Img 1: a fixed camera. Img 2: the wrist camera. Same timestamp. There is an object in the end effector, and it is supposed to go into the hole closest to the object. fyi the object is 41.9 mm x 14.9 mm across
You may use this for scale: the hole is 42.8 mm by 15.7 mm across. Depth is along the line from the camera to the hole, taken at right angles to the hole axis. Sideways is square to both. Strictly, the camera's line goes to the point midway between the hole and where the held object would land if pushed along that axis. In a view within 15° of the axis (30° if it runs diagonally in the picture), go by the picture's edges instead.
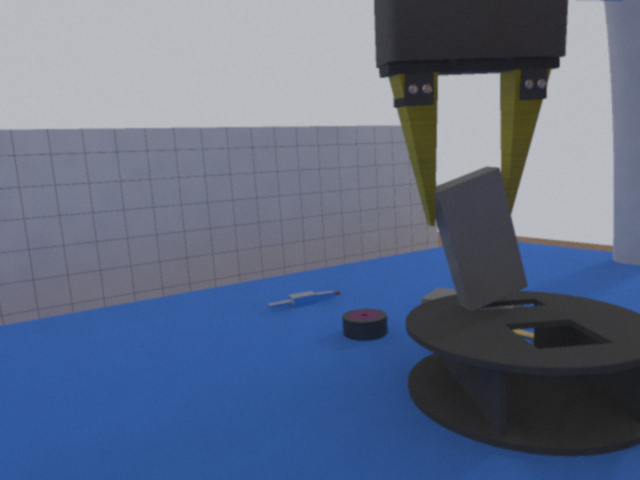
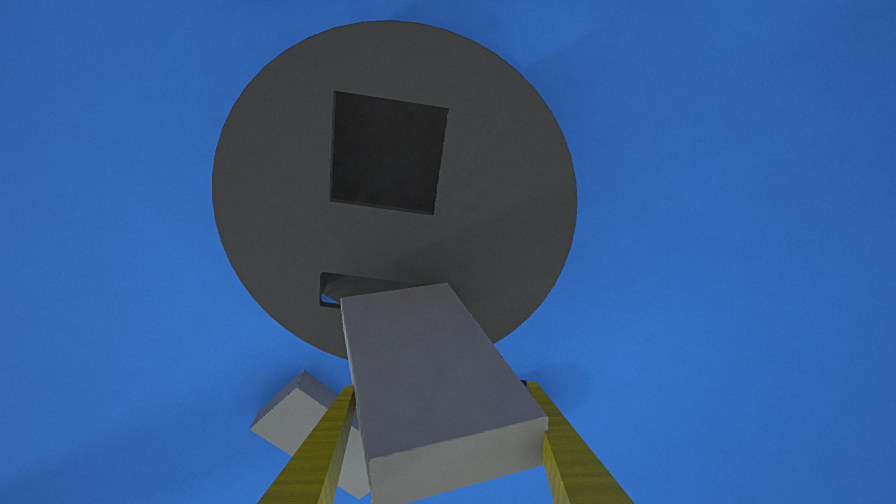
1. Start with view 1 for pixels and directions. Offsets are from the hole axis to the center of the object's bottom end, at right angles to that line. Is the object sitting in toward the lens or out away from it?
in

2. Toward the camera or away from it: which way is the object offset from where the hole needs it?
Toward

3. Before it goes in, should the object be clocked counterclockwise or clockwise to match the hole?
clockwise

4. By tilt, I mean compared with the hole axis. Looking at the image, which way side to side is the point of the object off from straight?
Right

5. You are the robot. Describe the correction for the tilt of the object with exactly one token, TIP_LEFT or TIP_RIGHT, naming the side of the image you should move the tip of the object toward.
TIP_LEFT

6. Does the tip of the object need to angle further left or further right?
Further left

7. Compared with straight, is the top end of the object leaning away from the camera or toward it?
Toward

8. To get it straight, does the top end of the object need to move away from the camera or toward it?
Away

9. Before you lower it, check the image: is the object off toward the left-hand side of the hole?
Yes

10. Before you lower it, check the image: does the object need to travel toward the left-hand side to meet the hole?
No

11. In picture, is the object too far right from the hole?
No
